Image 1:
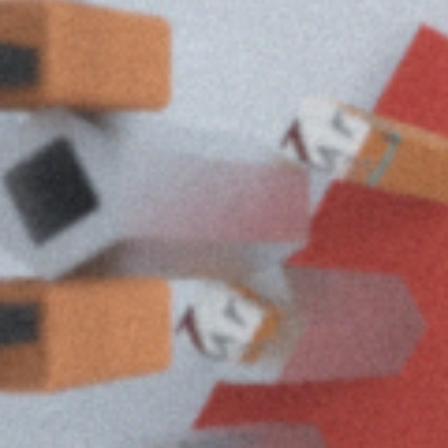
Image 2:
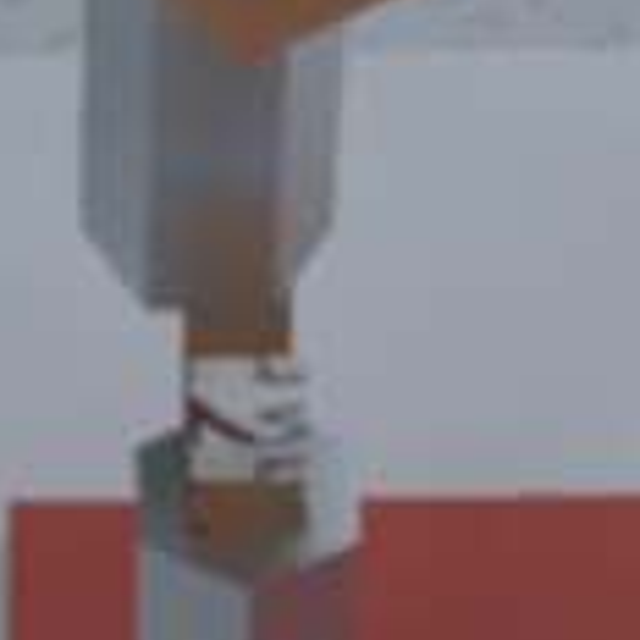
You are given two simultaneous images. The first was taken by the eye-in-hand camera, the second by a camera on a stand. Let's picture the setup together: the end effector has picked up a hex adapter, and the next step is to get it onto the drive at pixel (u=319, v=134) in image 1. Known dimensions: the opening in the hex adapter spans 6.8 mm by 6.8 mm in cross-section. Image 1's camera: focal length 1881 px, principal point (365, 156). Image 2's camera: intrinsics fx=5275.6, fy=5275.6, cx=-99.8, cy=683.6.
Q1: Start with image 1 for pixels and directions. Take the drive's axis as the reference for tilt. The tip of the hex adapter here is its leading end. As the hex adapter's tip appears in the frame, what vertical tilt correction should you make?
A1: Tip tilted down
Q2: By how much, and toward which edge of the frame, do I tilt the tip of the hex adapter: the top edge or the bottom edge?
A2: 2° toward the bottom edge
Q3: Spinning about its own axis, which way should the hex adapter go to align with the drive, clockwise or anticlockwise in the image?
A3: It should go anticlockwise.
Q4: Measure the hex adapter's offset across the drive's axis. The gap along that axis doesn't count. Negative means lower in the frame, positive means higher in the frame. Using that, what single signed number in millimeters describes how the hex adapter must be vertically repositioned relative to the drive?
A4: +8 mm
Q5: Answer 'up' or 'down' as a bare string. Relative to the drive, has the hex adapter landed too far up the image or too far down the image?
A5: down
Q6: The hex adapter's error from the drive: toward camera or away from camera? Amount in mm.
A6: Away from camera, 5 mm.
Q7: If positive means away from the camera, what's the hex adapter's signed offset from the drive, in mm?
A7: +5 mm
